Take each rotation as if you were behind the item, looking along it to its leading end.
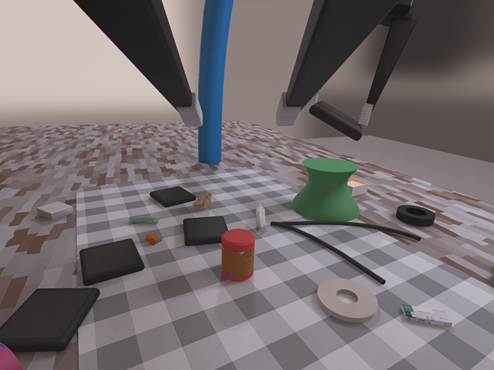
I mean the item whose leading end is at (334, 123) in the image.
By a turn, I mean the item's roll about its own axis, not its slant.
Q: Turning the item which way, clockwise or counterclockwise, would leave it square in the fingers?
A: clockwise
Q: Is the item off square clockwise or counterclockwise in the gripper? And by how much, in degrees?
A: 18° counterclockwise
